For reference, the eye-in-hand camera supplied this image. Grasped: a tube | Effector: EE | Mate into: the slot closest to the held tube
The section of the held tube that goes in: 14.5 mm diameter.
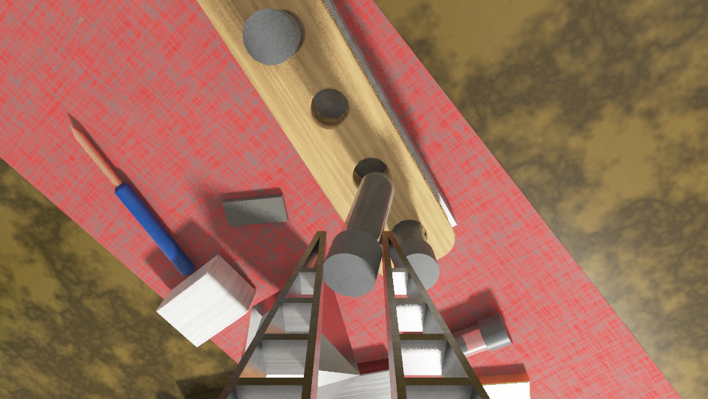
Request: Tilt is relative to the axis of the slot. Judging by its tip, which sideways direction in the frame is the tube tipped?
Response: Right
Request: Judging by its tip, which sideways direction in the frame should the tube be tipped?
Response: Left
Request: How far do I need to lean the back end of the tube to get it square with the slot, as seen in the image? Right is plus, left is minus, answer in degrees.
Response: 12.8°
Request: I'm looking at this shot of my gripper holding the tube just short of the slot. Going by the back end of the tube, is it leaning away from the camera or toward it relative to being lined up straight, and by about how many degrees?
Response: Away from the camera, 8.0°
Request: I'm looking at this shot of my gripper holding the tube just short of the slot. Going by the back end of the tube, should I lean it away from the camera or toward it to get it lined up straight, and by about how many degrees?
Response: Toward the camera, 8.0°
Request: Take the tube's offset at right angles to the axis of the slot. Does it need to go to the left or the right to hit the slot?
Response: left
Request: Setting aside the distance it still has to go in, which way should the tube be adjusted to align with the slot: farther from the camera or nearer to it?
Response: Nearer
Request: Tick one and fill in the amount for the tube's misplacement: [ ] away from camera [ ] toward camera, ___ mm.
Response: Away from camera, 1 mm
